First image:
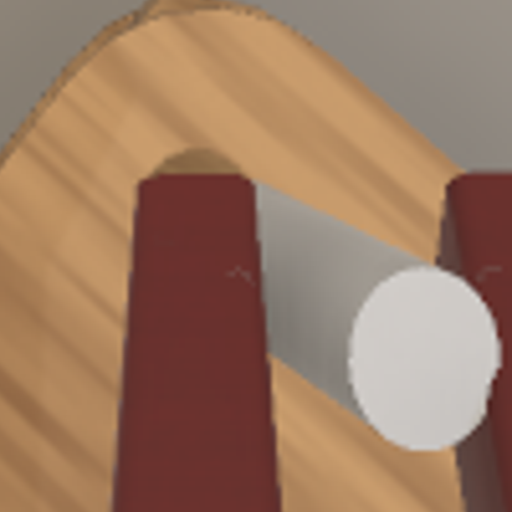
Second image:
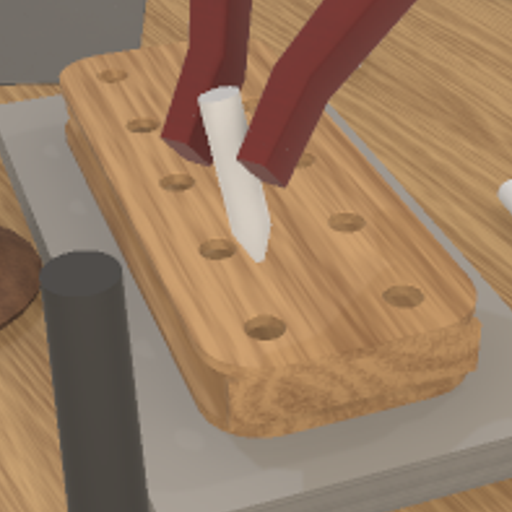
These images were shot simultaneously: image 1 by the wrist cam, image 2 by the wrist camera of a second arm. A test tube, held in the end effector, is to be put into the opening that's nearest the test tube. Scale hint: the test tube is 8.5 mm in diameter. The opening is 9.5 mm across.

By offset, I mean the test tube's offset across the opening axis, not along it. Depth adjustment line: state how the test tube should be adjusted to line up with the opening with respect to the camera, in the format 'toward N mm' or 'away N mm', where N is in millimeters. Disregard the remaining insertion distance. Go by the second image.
away 1.8 mm

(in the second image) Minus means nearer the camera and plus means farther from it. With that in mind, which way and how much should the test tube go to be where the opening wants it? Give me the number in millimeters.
+1.8 mm

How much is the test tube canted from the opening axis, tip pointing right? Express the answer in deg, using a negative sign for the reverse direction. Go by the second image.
12

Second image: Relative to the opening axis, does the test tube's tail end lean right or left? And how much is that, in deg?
left, 12 degrees

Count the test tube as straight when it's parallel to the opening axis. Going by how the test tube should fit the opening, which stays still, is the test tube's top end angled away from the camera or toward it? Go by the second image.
The top end is angled 8 degrees away from the camera.

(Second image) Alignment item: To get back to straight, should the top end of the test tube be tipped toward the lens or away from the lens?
The top end should be tipped 8° toward the lens.
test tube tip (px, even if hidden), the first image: (209, 229)
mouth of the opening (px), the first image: (197, 216)
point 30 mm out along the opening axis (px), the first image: (220, 291)
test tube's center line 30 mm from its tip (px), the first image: (367, 323)
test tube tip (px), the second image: (259, 259)
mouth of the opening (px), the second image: (264, 326)
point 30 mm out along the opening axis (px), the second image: (263, 213)
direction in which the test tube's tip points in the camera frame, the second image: [0.21, 0.86, 0.47]
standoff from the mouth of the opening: 19.5 mm
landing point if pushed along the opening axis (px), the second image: (260, 331)
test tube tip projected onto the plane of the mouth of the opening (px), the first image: (195, 188)
